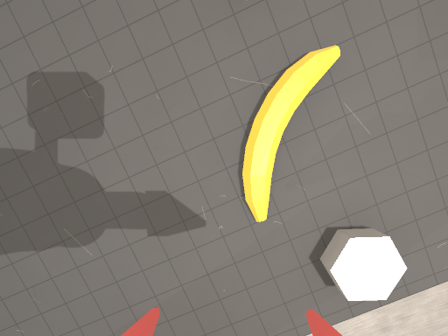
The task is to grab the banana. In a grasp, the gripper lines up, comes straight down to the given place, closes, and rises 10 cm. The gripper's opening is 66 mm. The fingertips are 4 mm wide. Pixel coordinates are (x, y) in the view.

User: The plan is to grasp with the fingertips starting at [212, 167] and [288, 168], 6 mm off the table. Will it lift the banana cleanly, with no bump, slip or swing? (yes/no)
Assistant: yes
